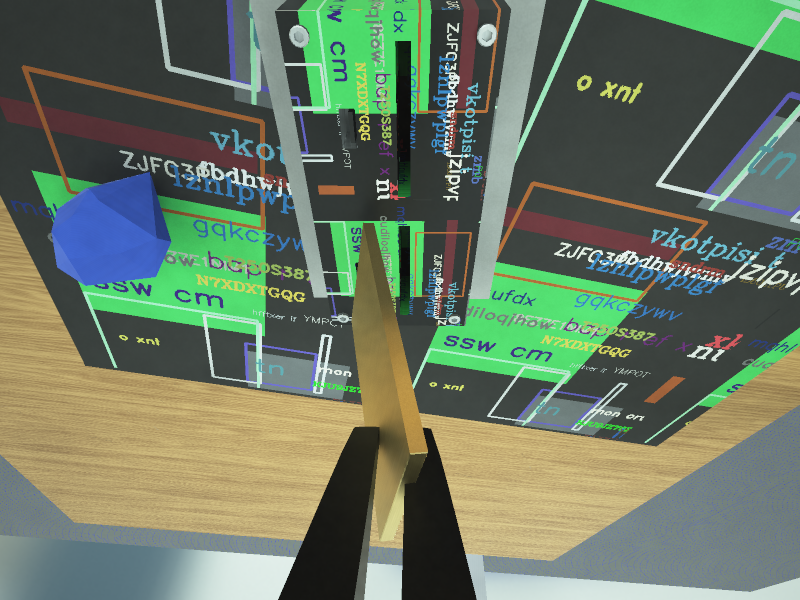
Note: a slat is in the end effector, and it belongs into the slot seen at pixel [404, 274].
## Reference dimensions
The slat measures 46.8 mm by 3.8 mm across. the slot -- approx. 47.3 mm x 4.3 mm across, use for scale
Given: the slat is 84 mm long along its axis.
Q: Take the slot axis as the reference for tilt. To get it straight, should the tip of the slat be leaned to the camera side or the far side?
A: Lean it 3° to the camera side.

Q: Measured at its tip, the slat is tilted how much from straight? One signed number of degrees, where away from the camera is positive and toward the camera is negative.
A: +3°

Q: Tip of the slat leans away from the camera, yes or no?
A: Yes

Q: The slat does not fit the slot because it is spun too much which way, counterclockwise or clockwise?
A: clockwise

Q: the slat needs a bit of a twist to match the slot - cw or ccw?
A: ccw

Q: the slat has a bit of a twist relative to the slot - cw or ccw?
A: cw

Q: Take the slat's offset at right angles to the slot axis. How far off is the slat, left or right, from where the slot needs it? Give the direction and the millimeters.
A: 17 mm left

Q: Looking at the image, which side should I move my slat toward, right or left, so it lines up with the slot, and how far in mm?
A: Right, 17 mm

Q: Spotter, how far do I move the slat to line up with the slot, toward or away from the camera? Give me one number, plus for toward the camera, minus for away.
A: -5 mm

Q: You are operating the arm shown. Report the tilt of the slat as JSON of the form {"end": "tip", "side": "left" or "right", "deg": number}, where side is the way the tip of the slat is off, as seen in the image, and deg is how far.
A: {"end": "tip", "side": "left", "deg": 11}

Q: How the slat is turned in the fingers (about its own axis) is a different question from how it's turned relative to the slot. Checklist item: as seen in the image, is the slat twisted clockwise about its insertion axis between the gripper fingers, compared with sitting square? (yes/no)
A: Yes
